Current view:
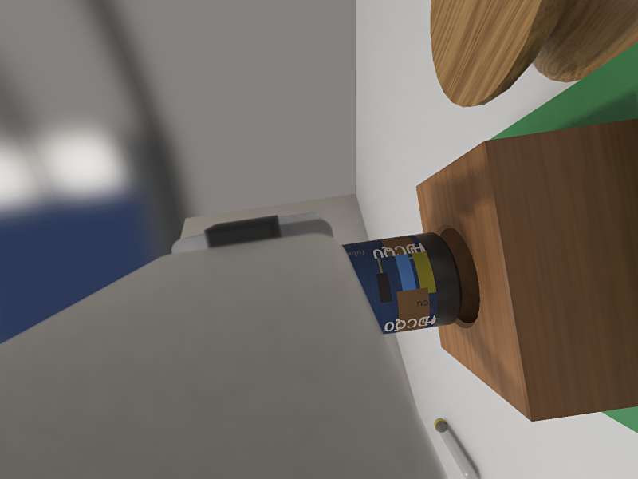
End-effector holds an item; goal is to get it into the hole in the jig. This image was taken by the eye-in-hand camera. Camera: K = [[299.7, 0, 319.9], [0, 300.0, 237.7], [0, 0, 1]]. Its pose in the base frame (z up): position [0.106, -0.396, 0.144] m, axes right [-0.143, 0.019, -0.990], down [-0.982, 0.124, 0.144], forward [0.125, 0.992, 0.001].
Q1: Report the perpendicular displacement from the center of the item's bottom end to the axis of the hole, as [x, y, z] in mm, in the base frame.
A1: [0.0, -0.1, 0.0]
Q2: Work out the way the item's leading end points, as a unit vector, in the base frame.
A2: [0.00, 0.00, -1.00]
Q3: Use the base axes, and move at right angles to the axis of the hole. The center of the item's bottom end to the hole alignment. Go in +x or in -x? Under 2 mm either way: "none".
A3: none
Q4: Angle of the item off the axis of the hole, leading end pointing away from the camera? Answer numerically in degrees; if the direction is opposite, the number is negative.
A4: 0
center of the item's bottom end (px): [441, 276]
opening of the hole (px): [451, 275]
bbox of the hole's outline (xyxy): [432, 228, 477, 323]
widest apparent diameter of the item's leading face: 86 px
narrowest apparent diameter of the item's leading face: 32 px
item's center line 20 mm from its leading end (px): [403, 282]
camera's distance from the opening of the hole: 17.0 cm
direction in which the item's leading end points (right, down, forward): [0.99, -0.14, 0.00]
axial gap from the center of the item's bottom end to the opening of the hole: 0.54 cm
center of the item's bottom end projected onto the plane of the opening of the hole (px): [451, 275]
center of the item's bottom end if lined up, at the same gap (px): [441, 276]
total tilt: 0°
